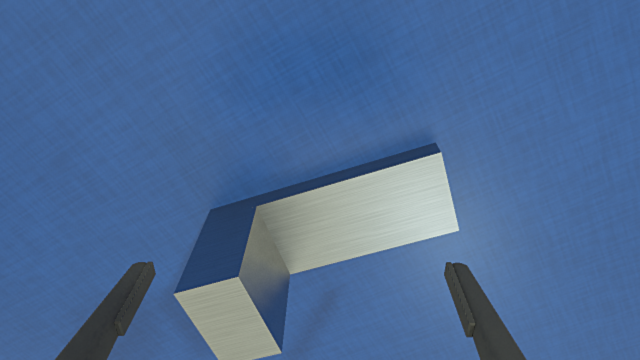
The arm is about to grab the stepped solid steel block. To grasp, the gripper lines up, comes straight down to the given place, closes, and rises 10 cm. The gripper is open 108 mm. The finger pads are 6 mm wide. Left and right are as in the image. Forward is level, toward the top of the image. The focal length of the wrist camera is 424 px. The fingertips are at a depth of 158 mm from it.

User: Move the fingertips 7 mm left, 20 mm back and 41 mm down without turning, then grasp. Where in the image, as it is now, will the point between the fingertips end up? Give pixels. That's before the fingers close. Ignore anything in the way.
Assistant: [289, 242]

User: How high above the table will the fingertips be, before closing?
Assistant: 35 mm

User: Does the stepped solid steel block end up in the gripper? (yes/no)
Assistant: no

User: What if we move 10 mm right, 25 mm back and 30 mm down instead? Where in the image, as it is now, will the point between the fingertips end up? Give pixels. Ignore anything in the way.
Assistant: [325, 265]

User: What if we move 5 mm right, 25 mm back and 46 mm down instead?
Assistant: [314, 245]
